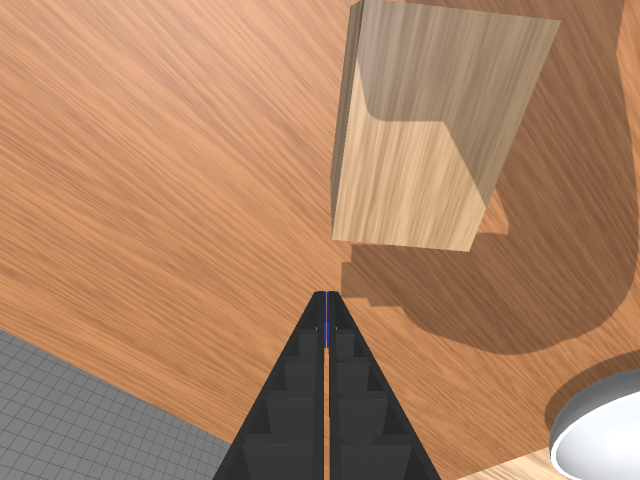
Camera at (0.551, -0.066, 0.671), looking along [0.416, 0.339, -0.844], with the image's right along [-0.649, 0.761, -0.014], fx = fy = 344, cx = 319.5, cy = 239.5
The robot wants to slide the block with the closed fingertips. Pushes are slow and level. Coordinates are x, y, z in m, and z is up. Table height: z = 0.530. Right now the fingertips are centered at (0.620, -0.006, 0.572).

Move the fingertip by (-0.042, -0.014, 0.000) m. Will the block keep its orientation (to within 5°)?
Yes

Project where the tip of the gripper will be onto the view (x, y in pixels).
(379, 209)

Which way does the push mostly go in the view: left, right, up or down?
up
